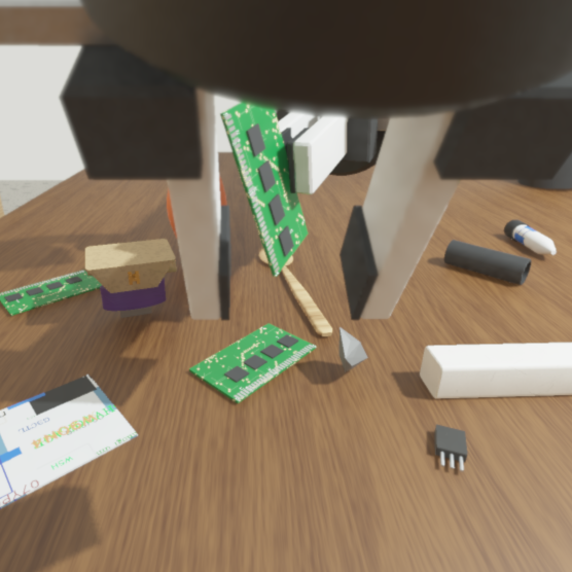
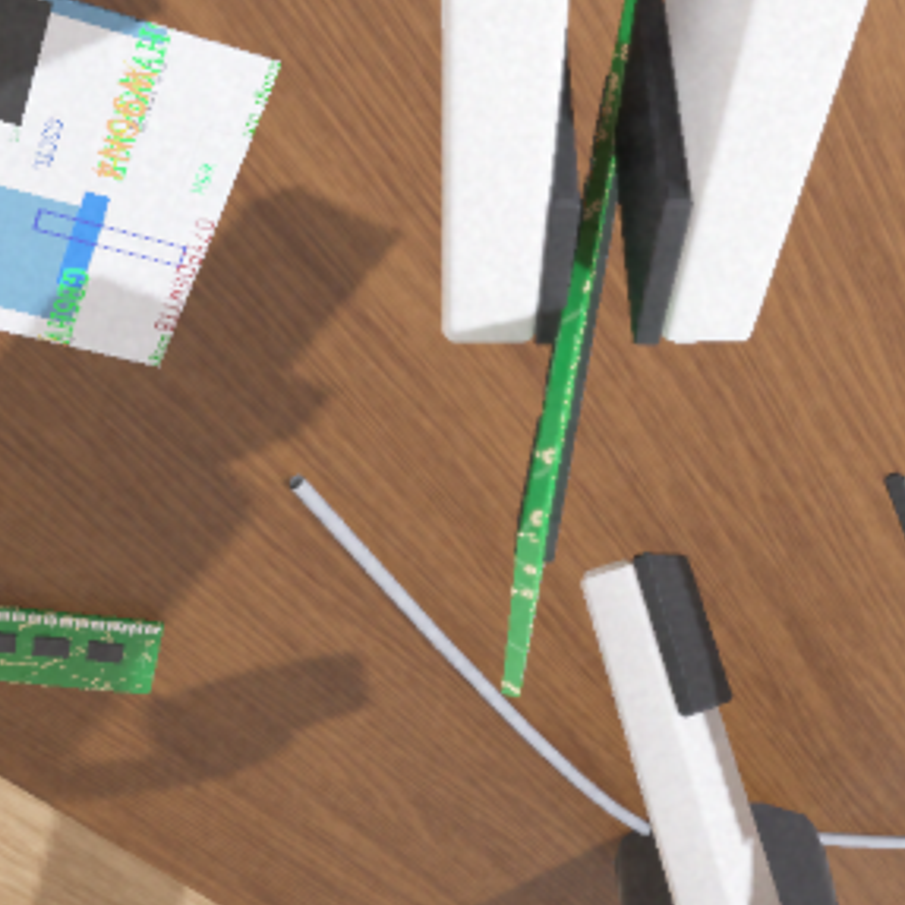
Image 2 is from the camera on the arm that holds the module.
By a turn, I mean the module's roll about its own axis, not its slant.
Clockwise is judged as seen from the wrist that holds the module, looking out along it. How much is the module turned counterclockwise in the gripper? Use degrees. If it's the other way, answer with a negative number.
-12.6
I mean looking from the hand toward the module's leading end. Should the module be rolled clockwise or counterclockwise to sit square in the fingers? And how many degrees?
Counterclockwise, 12.6 degrees
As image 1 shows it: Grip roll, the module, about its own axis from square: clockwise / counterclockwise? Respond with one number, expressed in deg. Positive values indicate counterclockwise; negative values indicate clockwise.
12.6
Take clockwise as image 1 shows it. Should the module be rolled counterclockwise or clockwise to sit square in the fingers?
Clockwise
